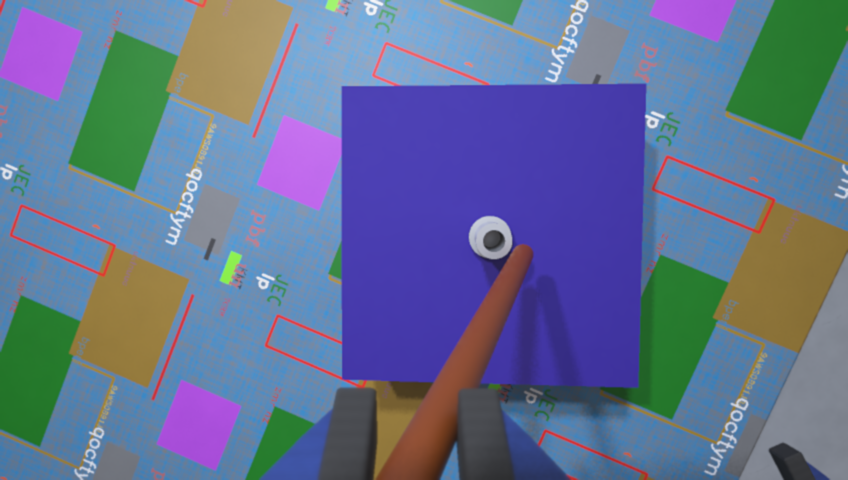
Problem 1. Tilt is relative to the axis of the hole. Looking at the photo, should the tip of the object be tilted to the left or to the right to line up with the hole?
To the left.

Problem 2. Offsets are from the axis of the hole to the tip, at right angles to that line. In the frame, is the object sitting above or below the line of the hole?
Below

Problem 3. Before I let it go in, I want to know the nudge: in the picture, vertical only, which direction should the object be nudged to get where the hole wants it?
Up

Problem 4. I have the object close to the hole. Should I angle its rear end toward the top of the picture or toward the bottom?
Top

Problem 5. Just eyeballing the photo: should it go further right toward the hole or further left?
It should go further left.

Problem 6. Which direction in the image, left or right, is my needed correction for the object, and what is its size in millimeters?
Left, 9.6 mm
